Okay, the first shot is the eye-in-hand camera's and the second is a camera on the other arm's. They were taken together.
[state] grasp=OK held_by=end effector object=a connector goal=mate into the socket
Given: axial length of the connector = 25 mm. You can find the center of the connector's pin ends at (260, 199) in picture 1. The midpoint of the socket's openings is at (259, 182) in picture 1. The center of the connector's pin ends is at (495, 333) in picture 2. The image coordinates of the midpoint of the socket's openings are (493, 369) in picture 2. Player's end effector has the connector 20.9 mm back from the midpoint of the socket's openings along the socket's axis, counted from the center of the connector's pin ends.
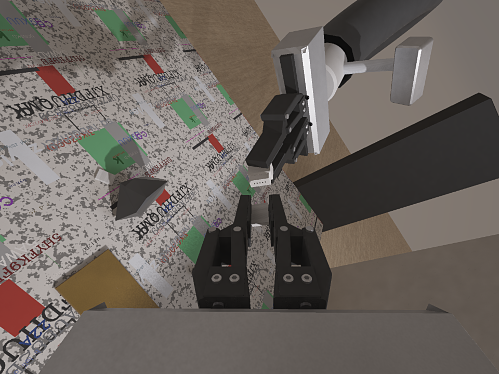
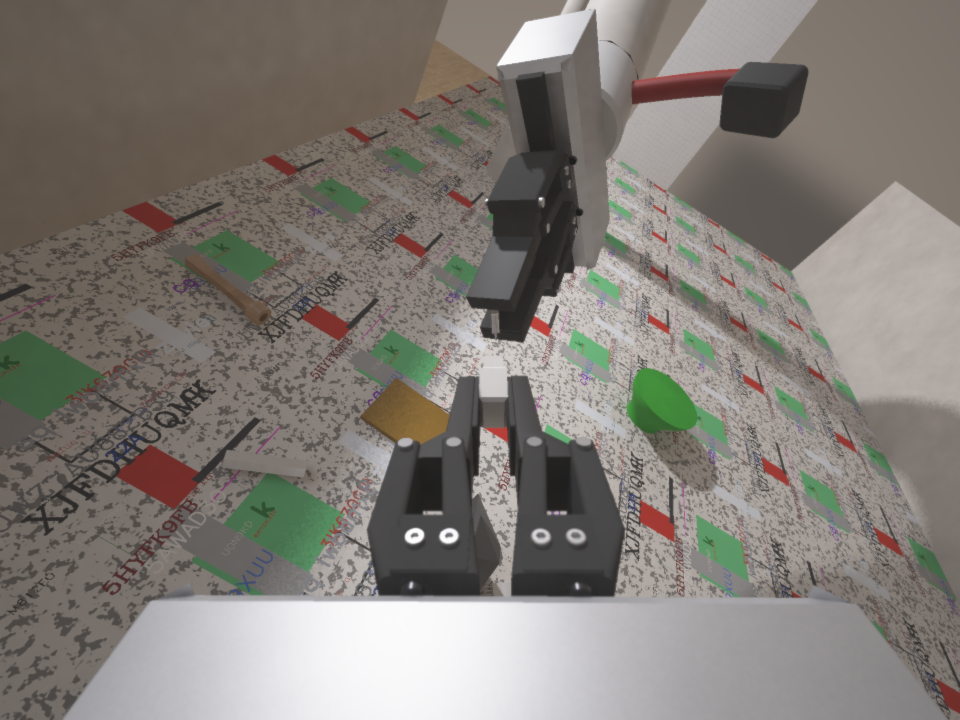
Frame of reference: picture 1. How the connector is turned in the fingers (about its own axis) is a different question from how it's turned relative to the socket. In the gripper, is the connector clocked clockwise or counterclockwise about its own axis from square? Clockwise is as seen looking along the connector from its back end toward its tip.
counterclockwise
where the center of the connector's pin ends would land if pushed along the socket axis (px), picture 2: (496, 367)
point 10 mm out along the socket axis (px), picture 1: (259, 191)
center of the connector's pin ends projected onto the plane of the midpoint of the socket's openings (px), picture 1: (261, 181)
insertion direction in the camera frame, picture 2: [-0.01, 0.76, -0.66]
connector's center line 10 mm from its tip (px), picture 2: (494, 317)
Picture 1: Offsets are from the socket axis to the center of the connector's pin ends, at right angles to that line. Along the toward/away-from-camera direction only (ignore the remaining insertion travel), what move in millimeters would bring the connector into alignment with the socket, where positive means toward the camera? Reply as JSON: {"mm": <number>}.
{"mm": -1.8}
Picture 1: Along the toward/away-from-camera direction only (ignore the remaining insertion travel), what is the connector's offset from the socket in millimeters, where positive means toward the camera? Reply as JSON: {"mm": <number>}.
{"mm": 1.8}
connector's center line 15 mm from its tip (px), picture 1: (260, 214)
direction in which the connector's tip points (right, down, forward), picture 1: [0.02, -0.73, 0.68]
